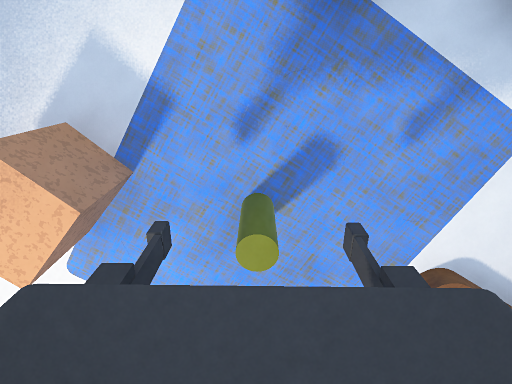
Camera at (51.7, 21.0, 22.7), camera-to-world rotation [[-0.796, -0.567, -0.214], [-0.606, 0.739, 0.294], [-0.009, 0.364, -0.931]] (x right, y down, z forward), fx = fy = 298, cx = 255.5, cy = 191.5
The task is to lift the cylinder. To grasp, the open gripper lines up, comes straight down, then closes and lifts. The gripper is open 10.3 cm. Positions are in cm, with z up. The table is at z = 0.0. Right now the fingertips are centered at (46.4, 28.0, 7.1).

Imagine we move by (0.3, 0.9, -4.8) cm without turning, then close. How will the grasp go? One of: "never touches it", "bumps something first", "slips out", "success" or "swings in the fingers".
success

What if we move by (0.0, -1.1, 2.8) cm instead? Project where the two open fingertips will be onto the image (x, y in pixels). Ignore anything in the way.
(166, 246) and (373, 248)

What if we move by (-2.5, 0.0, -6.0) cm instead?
(218, 213) and (347, 215)
